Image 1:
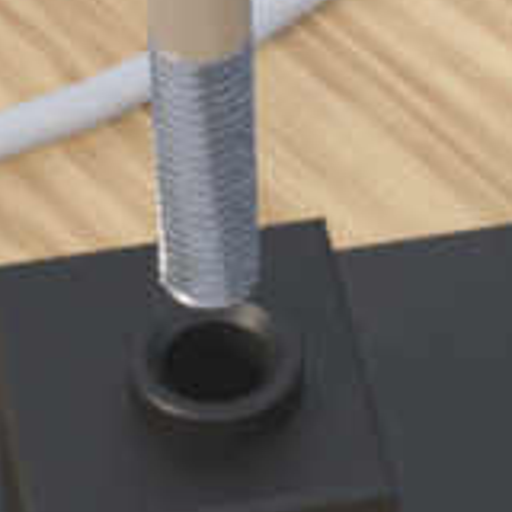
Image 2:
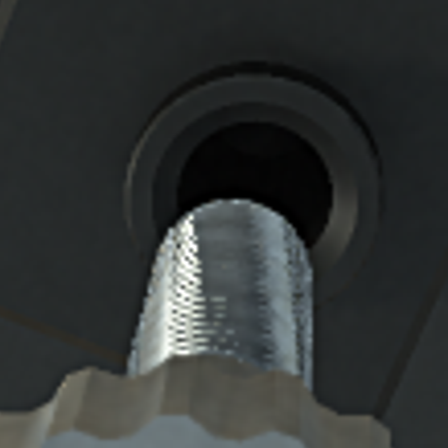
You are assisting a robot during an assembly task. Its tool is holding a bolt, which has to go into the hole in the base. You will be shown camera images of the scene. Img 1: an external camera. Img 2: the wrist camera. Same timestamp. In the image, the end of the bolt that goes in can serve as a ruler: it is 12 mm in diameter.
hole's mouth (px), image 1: [215, 350]
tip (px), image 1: [210, 273]
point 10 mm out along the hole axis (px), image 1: [213, 295]
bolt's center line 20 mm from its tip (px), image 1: [205, 156]
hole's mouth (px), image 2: [254, 202]
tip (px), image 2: [233, 271]
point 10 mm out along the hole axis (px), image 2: [251, 231]
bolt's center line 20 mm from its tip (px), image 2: [223, 346]
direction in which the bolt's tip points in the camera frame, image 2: [-0.04, -0.24, 0.97]
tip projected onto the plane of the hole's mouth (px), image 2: [240, 221]
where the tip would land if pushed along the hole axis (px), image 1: [214, 362]
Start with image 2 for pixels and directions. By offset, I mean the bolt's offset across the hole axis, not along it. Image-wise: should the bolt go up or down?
Up
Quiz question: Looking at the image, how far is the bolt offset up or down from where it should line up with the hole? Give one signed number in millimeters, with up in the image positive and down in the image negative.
-1.6 mm
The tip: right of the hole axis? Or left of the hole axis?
left
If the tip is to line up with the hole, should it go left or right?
right
